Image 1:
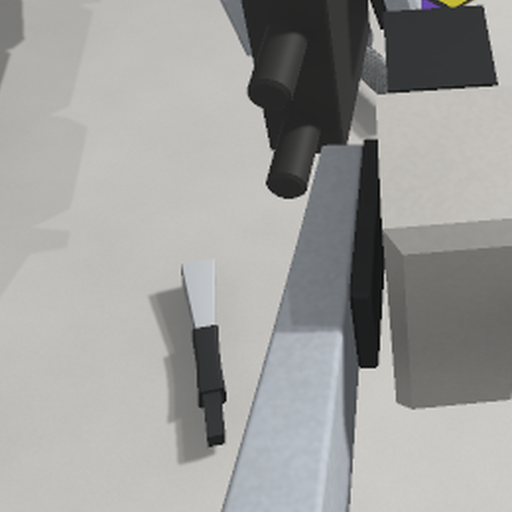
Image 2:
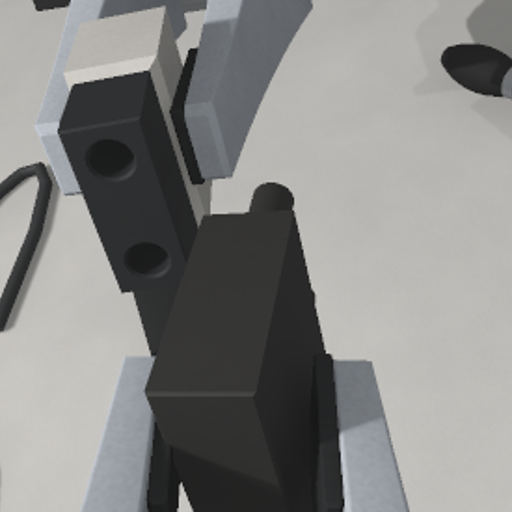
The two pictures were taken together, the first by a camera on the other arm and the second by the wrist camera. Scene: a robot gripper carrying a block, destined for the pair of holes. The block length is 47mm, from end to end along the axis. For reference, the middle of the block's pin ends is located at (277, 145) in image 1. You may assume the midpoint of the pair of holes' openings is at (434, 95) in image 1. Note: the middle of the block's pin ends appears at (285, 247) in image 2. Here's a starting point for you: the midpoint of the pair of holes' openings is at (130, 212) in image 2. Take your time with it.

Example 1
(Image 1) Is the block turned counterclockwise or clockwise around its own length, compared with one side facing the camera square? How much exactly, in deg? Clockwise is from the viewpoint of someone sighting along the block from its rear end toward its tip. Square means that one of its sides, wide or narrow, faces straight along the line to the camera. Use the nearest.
16.8 deg clockwise
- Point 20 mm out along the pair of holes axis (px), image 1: (424, 5)
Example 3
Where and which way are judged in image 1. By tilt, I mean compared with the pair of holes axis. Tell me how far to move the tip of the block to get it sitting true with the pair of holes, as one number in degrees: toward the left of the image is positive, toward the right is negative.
-9.7°
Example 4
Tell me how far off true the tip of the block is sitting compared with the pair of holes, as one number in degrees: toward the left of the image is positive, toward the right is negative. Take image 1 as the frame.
9.7°
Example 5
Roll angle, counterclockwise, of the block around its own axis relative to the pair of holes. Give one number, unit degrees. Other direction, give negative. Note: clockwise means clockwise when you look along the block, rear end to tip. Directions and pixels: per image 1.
-0.1
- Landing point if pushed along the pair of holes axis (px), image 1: (277, 155)
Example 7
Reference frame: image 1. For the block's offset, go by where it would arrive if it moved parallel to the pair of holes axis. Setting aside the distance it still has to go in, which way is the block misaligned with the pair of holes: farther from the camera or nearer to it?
Farther
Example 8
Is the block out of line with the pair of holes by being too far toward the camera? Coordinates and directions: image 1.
No
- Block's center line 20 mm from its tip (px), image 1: (302, 53)
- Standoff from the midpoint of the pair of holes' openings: 2.1 mm
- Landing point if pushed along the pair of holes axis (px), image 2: (285, 239)
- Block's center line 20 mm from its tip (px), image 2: (267, 336)
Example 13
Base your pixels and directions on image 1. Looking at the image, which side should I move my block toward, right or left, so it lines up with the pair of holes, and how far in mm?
Right, 23.3 mm
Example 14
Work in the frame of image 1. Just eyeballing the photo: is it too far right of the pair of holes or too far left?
It's too far left.
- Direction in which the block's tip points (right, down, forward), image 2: [0.18, -0.61, 0.77]
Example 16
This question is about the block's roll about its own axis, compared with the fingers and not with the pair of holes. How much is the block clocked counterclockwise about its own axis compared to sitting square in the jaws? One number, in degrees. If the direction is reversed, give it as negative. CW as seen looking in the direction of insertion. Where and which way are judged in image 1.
12.6
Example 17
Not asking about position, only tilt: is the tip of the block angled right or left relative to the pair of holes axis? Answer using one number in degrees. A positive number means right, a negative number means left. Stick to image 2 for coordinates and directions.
9.4
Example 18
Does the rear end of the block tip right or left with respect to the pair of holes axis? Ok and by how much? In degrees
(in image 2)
9.4 deg left
